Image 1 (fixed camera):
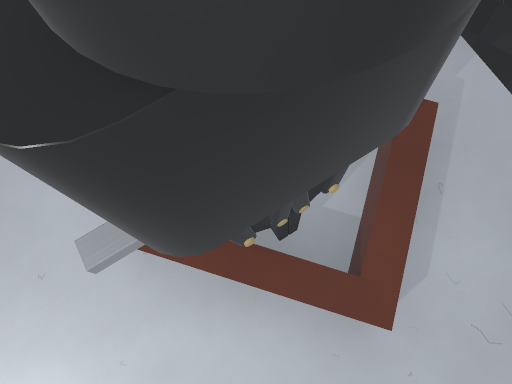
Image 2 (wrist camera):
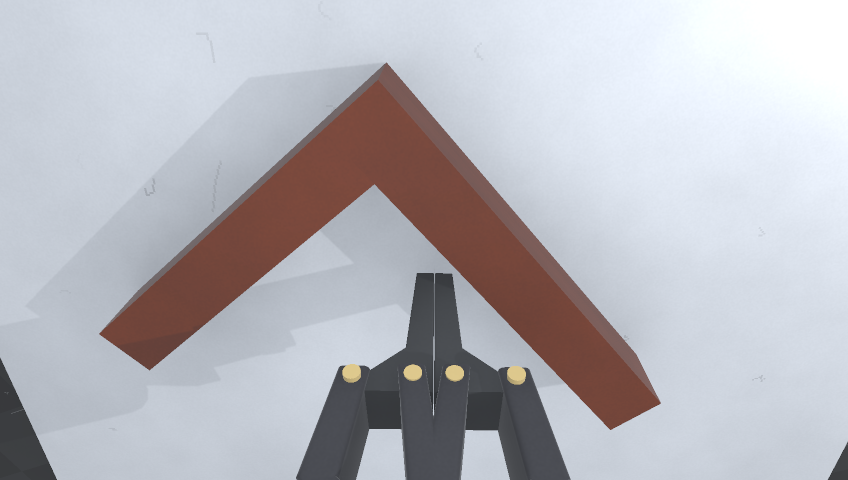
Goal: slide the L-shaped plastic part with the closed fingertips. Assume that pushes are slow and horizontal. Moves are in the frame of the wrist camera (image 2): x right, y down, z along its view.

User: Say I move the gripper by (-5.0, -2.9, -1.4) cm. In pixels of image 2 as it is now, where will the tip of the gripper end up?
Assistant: (263, 198)

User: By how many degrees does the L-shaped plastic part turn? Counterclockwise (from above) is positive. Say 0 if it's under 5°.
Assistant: 0

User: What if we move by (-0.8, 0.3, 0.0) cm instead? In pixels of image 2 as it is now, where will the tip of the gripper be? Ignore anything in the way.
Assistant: (409, 302)

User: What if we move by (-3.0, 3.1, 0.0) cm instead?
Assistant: (339, 390)

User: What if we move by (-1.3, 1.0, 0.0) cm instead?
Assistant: (394, 322)

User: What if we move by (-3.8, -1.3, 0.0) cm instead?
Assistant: (312, 251)

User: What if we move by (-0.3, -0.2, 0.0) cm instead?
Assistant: (425, 285)
